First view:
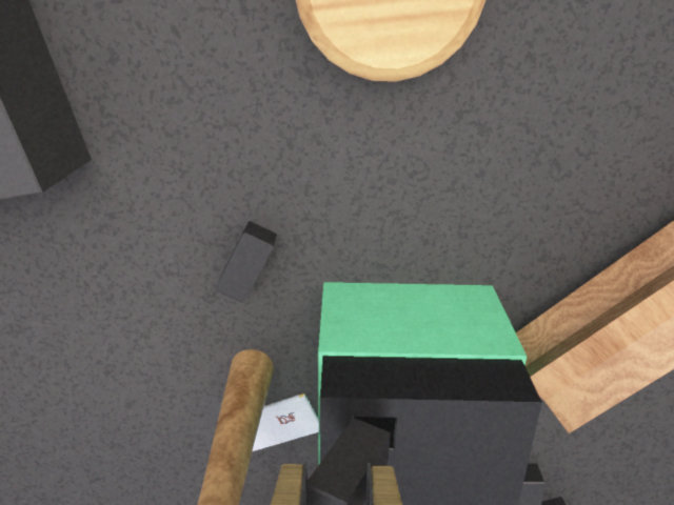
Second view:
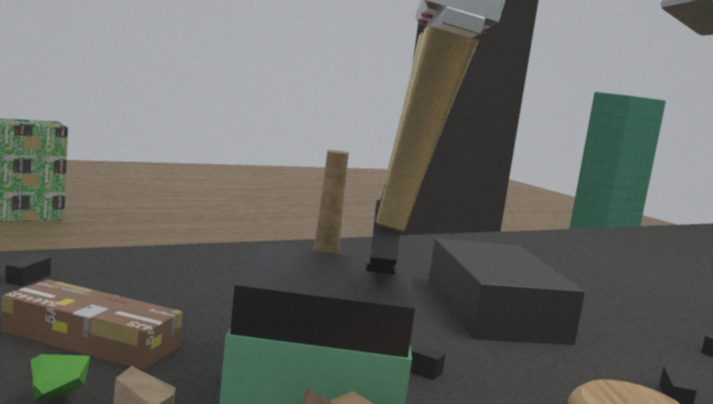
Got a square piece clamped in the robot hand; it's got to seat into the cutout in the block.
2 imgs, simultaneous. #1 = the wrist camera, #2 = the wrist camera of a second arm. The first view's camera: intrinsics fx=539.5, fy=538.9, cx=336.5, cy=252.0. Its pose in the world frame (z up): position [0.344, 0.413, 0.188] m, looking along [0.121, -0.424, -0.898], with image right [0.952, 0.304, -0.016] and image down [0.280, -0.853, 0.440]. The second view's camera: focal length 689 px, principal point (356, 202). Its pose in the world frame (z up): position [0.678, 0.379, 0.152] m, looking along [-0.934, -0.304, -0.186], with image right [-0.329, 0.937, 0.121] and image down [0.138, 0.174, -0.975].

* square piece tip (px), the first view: (371, 438)
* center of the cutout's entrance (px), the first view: (373, 433)
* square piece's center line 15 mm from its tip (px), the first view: (347, 475)
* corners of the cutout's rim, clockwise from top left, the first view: (354, 417), (395, 418), (393, 449), (352, 448)
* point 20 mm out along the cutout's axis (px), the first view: (377, 489)
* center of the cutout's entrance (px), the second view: (380, 268)
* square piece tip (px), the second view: (383, 262)
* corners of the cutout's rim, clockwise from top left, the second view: (367, 263), (394, 266), (394, 274), (366, 270)
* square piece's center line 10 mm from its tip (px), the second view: (385, 241)
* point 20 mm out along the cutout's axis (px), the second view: (386, 225)
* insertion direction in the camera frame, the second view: [-0.12, 0.98, 0.19]
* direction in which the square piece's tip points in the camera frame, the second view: [-0.11, 0.95, -0.30]
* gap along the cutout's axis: 3 mm
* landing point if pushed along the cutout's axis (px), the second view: (382, 268)
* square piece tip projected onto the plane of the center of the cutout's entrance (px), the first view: (371, 431)
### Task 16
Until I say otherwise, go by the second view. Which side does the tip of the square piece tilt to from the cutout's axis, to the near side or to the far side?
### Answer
near side
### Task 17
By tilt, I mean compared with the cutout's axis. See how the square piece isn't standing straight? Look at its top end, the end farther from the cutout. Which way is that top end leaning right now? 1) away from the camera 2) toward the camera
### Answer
1
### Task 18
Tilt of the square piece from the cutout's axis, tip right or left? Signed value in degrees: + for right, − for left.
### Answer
2
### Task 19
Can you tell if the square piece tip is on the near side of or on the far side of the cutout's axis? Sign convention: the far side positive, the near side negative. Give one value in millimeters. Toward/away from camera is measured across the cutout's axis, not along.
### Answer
1
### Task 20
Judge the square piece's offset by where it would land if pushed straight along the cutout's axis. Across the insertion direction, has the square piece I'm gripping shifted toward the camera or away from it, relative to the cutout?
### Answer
It has shifted away from the camera.
